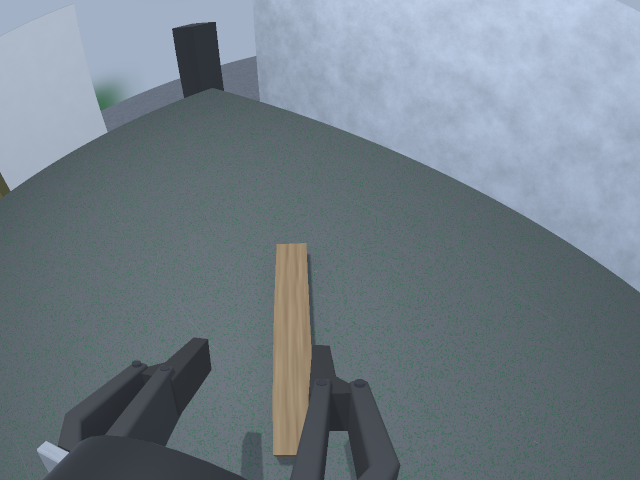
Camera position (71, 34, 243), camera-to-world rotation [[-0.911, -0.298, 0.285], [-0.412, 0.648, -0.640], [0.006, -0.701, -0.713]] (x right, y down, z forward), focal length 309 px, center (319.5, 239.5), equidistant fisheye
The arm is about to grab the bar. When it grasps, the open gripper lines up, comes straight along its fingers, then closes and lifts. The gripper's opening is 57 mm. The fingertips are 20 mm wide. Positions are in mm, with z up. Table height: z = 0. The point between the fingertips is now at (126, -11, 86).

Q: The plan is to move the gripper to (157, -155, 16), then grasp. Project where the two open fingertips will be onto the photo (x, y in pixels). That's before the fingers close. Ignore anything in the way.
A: (290, 250) and (347, 250)

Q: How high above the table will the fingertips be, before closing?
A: 16 mm

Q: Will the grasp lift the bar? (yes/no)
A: no

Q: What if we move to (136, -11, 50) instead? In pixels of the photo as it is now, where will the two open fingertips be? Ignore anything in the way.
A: (214, 369) and (299, 376)

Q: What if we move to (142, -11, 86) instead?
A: (189, 342) and (285, 350)
